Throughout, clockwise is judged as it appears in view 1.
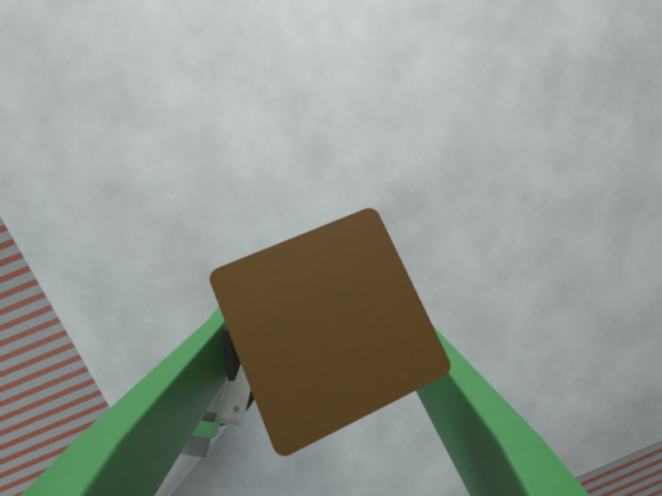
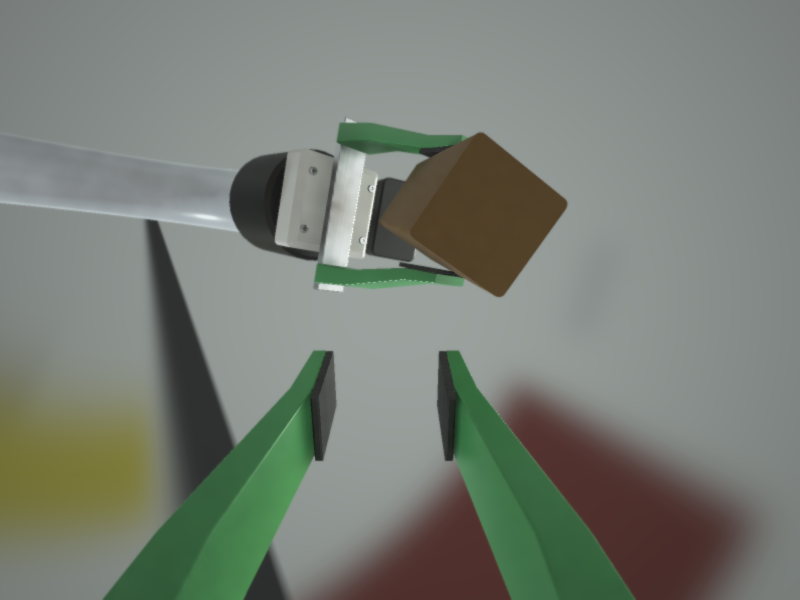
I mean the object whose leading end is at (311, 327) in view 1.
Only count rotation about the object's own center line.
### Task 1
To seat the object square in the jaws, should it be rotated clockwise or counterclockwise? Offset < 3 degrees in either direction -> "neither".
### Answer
clockwise

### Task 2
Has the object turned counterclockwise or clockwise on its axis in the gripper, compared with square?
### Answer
counterclockwise
